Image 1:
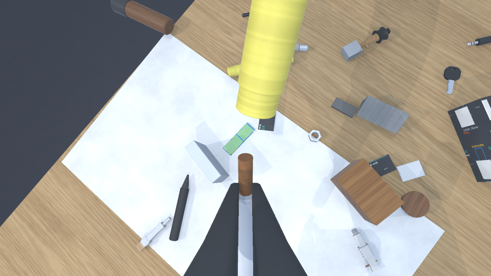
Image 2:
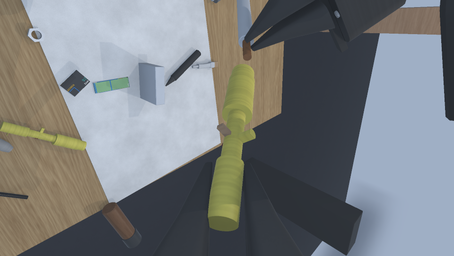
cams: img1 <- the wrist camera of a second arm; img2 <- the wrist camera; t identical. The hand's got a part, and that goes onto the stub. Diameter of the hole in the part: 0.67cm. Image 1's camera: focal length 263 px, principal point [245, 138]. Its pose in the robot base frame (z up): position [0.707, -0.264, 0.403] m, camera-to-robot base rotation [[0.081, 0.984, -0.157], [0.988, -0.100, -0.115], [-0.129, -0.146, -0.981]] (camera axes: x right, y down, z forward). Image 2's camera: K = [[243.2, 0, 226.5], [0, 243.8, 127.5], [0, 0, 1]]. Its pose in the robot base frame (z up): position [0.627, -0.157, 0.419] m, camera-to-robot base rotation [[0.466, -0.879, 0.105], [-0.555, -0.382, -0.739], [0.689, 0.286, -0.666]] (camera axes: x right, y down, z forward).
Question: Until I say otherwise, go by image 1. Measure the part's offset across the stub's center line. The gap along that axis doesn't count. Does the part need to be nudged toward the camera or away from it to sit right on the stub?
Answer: Toward it

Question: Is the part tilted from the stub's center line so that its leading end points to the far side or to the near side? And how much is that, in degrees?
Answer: 1.1° to the near side

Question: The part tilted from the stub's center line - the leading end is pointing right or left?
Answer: left

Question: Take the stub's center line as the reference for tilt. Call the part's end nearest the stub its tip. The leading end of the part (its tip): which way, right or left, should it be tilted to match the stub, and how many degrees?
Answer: Right, 10.3°

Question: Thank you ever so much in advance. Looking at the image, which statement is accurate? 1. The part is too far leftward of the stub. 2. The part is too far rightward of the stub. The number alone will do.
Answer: 2
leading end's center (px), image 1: [255, 110]
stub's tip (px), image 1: [245, 157]
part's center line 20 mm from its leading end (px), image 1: [267, 56]
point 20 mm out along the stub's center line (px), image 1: [245, 113]
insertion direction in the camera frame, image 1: [0.00, 0.86, 0.51]
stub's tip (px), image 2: [247, 57]
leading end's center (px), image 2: [242, 73]
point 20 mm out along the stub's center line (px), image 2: [248, 75]
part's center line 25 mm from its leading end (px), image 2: [239, 96]
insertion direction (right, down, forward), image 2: [0.00, -0.80, 0.60]
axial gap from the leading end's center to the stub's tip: 20 mm
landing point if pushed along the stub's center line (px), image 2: [241, 55]
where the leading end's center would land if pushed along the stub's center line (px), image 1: [254, 154]

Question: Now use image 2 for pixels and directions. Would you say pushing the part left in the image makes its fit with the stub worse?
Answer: Yes

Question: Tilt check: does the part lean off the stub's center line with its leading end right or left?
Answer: right
